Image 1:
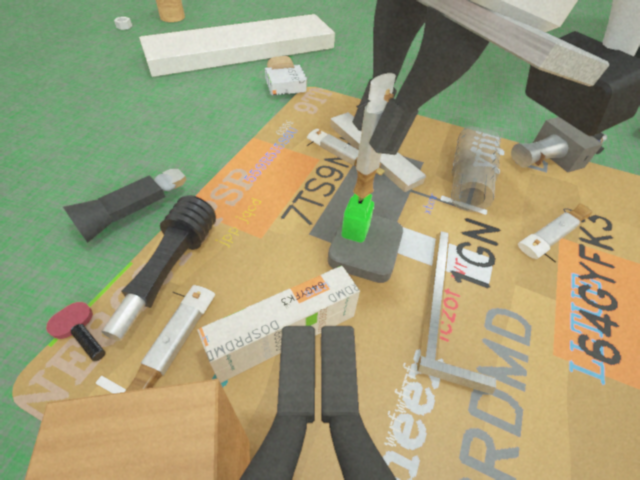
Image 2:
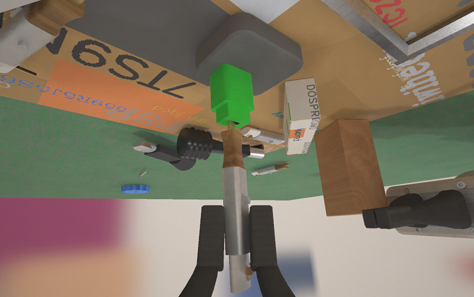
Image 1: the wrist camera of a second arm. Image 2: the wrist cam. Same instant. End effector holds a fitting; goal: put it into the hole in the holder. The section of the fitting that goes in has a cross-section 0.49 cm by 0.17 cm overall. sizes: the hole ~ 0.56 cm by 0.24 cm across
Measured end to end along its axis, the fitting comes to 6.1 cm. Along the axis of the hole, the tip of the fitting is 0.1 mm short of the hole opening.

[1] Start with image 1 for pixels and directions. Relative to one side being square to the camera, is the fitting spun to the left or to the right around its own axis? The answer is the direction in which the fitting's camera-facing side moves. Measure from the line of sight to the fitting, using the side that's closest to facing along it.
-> Left
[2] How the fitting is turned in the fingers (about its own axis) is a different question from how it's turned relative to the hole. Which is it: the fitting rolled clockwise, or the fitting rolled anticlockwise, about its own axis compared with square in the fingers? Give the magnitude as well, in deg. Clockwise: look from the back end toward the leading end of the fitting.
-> Anticlockwise, 23.6°
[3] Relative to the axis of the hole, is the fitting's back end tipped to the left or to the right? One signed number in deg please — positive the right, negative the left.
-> 0.0
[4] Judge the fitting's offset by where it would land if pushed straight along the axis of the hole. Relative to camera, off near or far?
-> Far
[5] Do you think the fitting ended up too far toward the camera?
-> No
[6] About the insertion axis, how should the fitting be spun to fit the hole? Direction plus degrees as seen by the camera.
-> CCW 27.5°
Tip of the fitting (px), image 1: (361, 198)
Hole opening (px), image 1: (360, 200)
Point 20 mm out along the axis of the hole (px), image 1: (366, 168)
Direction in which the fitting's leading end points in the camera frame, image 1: [-0.04, 0.63, 0.78]
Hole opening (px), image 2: (233, 122)
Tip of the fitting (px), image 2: (231, 122)
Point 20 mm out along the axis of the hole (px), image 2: (236, 169)
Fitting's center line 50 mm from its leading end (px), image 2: (238, 252)
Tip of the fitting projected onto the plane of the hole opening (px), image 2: (231, 122)
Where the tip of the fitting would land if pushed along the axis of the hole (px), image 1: (361, 198)
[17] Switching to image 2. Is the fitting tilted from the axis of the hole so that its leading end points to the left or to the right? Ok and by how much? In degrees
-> 0.0°
